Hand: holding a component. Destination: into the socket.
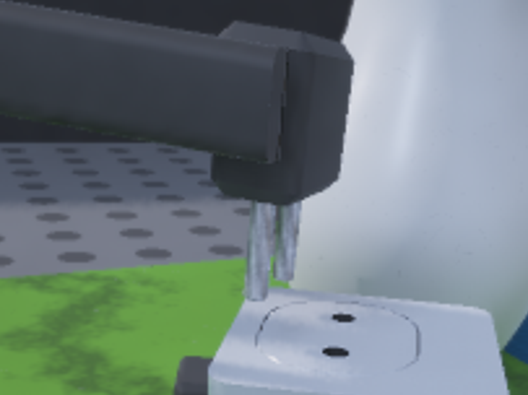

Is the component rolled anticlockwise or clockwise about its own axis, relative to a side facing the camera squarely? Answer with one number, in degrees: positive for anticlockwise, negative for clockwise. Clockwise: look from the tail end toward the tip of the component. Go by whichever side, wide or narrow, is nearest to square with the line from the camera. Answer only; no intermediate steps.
-15
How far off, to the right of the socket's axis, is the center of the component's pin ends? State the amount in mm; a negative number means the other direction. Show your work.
Tip at (269, 288), socket at (340, 334)
Gap along the axis ≈ 7.3 mm
Pushed straight in, it lands at (268, 325)
Its miss has a component of 71.5 px to the left
Scale that way ≈ 5.03 px/mm
Offset = 71.5 / 5.03 = 14.2 mm
Final answer: -14.2
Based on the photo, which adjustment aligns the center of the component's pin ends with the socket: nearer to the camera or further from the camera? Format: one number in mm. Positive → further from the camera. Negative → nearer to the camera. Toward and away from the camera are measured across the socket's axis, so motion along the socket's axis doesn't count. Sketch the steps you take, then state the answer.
Tip at (269, 288), socket at (340, 334)
Gap along the axis ≈ 7.3 mm
Pushed straight in, it lands at (268, 325)
Its miss has a component of 4.1 px further from the camera
Scale that way ≈ 1.81 px/mm
Offset = 4.1 / 1.81 = 2.3 mm
Final answer: -2.3
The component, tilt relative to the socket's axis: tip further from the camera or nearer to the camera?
Nearer
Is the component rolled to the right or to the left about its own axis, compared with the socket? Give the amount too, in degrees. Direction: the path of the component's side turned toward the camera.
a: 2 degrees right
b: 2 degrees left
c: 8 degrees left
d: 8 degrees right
c
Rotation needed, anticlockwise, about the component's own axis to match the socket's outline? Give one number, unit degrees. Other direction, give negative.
8
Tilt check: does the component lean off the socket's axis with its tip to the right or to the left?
Left
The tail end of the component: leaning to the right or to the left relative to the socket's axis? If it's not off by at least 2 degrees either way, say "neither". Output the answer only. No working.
Right
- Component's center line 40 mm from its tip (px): (293, 43)
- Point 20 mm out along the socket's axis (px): (348, 227)
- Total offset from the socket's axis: 14.4 mm
